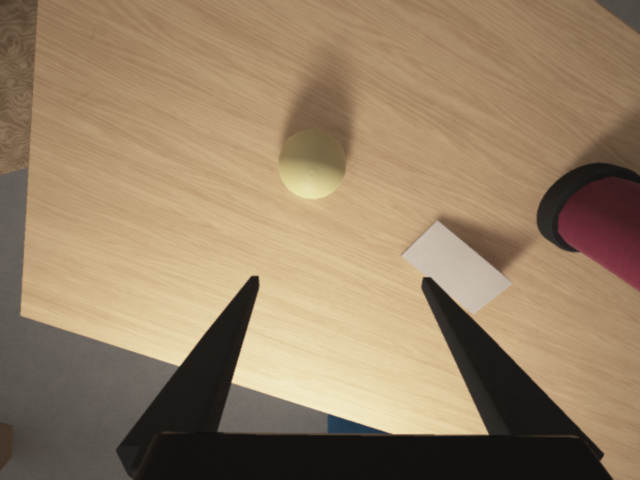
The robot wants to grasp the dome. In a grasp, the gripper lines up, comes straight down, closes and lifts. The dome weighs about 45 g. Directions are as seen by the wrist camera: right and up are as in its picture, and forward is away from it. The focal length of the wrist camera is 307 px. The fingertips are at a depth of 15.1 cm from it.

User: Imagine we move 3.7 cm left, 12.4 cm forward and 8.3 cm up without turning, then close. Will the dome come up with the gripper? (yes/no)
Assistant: no

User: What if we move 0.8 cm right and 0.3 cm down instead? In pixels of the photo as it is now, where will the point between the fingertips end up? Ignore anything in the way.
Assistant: (356, 287)

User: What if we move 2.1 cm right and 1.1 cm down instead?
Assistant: (383, 302)

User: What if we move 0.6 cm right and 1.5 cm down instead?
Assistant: (351, 311)
